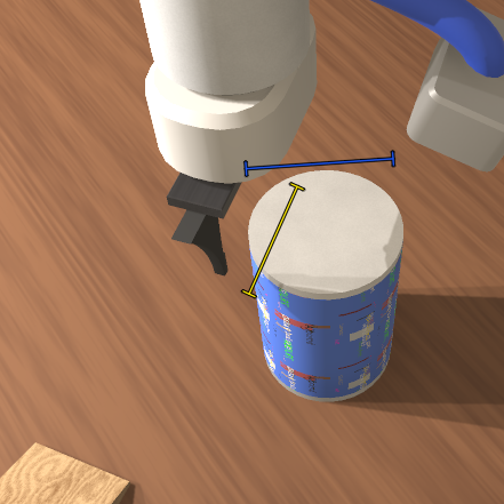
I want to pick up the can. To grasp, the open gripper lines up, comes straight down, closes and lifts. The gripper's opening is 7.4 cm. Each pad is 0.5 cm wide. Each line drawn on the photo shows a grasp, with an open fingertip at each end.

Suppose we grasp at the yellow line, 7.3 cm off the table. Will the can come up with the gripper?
No
